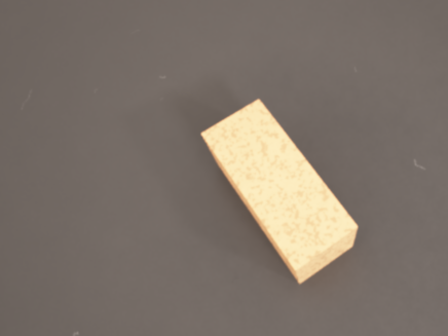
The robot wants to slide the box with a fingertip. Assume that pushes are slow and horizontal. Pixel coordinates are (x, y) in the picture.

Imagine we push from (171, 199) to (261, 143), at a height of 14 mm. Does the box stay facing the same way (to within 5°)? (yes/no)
no
